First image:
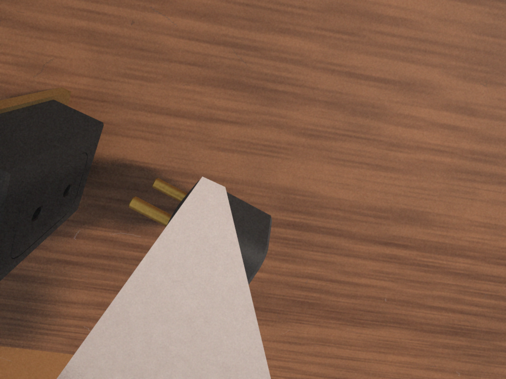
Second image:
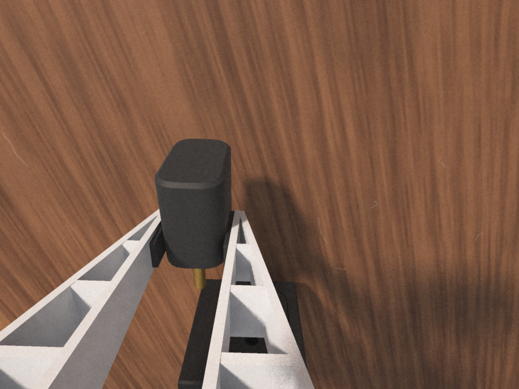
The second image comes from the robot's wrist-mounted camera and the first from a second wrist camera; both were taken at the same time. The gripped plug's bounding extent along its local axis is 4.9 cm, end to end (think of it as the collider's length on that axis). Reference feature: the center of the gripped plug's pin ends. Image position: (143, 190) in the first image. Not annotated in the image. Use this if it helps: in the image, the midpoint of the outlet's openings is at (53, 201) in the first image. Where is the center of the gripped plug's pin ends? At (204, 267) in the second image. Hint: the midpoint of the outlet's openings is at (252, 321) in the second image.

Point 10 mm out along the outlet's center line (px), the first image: (79, 211)
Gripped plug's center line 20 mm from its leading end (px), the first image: (191, 216)
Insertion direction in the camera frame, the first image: [-0.89, -0.42, -0.18]
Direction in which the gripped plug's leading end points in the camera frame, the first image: [-0.88, -0.47, -0.06]
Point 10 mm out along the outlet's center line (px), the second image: (252, 304)
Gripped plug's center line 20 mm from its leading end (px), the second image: (201, 228)
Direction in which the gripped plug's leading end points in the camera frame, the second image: [-0.03, 0.85, 0.53]
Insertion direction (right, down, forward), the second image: [-0.03, 0.91, 0.42]
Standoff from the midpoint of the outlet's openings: 29.1 mm
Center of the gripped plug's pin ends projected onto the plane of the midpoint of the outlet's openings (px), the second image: (207, 320)
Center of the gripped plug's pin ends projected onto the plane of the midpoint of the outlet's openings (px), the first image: (65, 156)
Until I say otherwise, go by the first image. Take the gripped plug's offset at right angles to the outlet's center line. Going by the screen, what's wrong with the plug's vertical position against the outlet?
It's high
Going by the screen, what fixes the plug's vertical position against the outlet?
Bring it lower
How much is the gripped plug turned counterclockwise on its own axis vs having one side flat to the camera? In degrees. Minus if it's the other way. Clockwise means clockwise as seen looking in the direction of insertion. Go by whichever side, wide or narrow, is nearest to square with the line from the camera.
32
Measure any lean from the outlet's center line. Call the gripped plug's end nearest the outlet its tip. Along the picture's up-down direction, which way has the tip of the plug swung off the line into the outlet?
Upward
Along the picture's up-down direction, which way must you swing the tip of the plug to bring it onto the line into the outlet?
Downward
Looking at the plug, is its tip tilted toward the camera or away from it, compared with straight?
away
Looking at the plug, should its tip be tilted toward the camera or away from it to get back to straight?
toward
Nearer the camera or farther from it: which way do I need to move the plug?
Farther from it.
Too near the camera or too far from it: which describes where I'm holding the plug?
Too near the camera.
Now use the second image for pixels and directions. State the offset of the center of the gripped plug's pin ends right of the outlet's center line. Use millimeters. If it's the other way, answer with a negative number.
-19.8
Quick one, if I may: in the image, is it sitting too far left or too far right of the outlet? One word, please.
left
